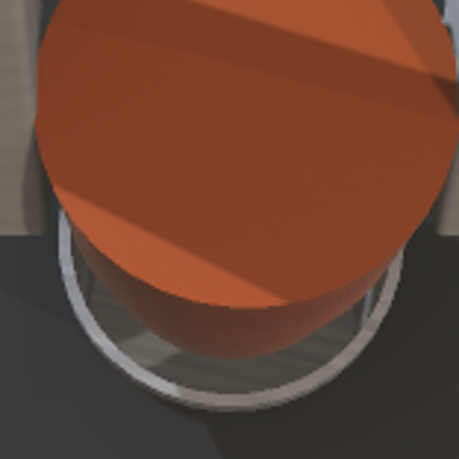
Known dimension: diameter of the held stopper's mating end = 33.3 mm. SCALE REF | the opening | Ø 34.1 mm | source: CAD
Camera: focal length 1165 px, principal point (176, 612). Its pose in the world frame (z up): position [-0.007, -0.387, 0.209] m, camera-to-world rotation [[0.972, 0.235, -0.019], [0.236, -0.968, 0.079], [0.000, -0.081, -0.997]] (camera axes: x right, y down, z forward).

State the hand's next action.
It's lined up and straight, so push it straight in.

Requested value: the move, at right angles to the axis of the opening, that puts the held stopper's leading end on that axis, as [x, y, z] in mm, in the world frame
[0.1, -0.2, 0.0]

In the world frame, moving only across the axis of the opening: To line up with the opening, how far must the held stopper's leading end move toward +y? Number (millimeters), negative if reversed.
0

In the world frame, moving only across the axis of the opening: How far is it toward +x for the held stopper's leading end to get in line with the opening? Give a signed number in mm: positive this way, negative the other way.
0

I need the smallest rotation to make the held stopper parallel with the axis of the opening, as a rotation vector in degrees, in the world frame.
[0, 0, 0]

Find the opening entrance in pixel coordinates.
(231, 236)

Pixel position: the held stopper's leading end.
(231, 229)

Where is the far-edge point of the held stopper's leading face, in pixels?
(246, 104)

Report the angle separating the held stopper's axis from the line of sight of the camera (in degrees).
23

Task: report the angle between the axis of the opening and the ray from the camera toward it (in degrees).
23

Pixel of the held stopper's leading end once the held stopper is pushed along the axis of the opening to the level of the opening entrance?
(231, 234)

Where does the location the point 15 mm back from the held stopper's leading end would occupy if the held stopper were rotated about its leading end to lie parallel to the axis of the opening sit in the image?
(239, 163)

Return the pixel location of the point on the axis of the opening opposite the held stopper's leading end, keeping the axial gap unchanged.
(231, 231)
